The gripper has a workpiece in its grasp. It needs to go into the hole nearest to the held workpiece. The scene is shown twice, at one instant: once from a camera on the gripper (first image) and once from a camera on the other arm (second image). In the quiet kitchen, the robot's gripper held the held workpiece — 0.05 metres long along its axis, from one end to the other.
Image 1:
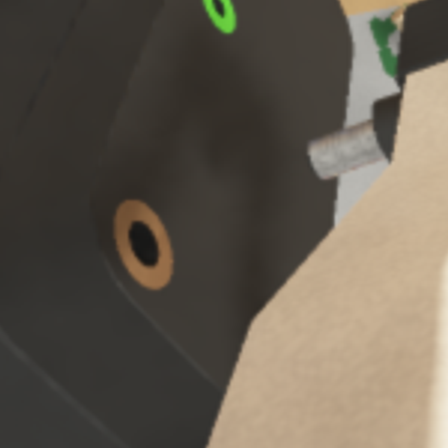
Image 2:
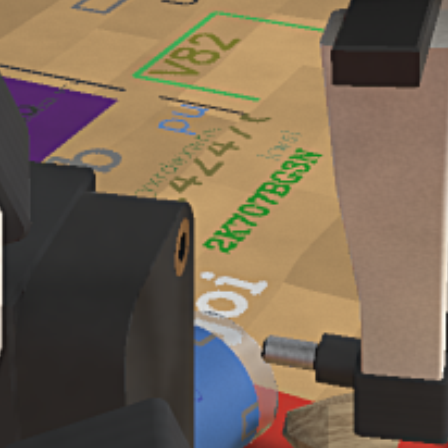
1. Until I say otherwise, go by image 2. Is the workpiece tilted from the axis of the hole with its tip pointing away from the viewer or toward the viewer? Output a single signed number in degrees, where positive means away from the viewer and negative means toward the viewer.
2.0

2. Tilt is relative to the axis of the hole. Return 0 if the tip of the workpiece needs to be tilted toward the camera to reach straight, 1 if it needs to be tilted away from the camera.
0

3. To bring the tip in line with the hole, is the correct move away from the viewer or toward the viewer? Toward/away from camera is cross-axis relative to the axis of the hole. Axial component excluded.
Toward

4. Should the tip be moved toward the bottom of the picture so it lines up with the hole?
No

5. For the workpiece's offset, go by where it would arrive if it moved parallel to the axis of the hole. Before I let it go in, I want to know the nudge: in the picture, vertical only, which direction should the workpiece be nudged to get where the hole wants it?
Up
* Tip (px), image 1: (313, 161)
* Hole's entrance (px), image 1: (144, 244)
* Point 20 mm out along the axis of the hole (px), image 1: (278, 193)
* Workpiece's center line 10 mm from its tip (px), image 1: (381, 137)
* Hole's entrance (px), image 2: (182, 247)
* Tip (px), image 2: (263, 348)
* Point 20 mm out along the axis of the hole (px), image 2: (284, 259)
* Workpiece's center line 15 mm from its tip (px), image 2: (341, 361)
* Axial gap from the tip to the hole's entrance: 18 mm
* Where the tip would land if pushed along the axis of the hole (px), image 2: (172, 335)
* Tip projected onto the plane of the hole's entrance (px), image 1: (202, 204)
